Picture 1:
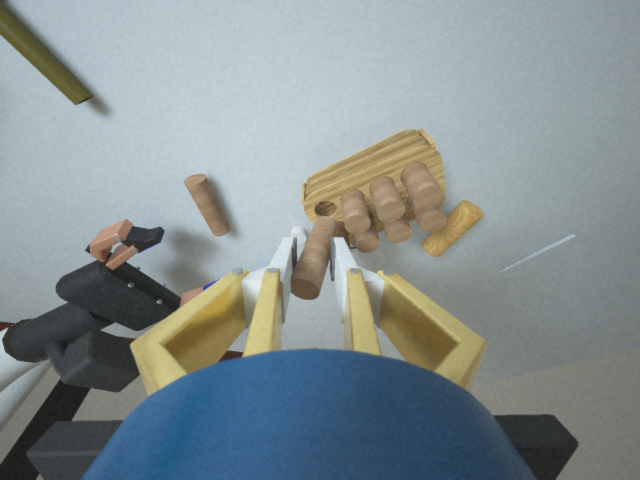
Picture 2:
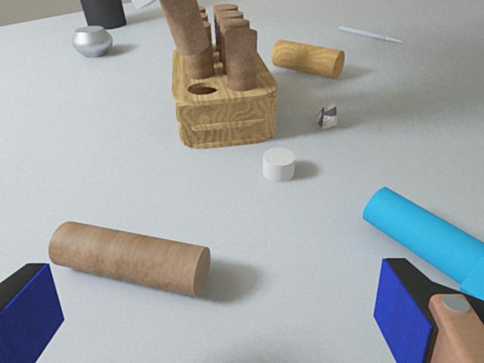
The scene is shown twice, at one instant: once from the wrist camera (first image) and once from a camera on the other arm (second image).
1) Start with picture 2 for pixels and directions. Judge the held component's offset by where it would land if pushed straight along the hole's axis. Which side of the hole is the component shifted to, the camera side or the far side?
The far side, 2 mm.

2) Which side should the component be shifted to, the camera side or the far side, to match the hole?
The camera side, 2 mm.

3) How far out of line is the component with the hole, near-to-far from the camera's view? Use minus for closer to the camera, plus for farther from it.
+2 mm

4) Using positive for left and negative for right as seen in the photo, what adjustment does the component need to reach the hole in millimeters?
-3 mm

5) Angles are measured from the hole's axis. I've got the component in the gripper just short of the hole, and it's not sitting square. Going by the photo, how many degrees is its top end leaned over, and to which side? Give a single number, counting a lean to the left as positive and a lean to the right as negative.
11°

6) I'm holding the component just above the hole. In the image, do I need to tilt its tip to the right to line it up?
No

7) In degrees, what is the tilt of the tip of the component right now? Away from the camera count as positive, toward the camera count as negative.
+11°
